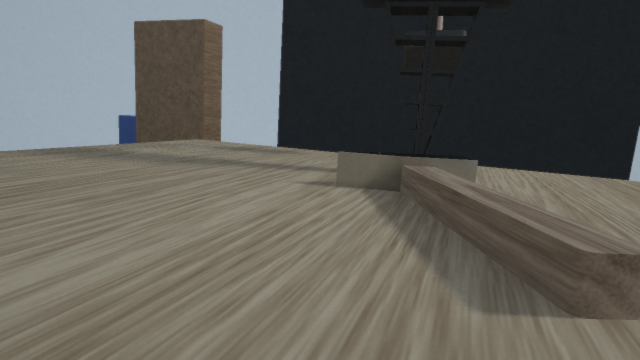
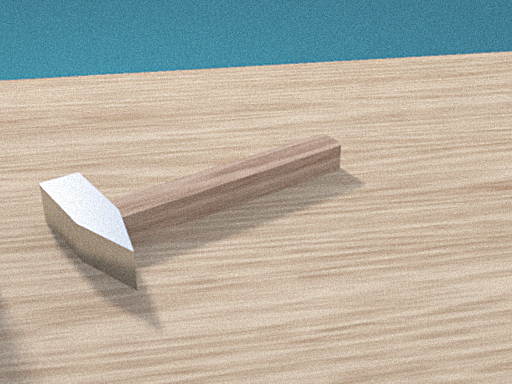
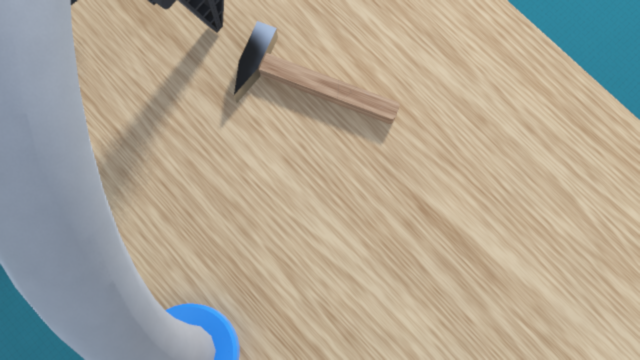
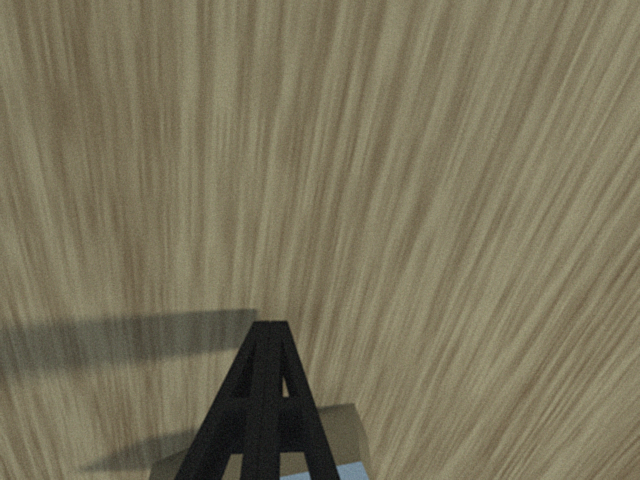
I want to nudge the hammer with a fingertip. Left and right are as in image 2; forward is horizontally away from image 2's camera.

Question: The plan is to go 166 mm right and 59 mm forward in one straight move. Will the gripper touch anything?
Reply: Yes
